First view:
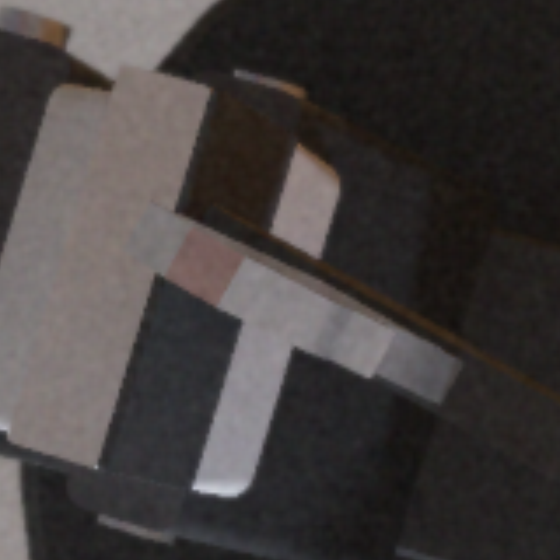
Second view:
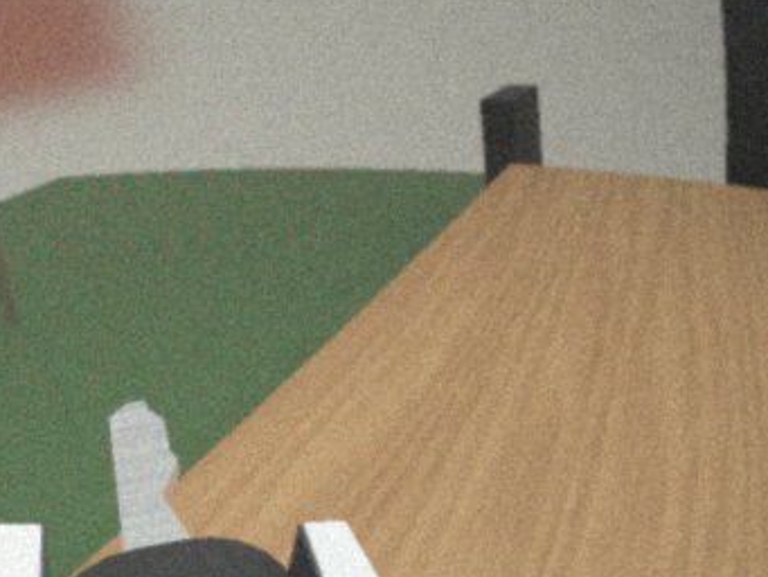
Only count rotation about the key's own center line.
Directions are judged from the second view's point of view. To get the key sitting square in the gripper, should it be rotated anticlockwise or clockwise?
clockwise

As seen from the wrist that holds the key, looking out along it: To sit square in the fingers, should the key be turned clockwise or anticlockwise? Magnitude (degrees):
13° clockwise
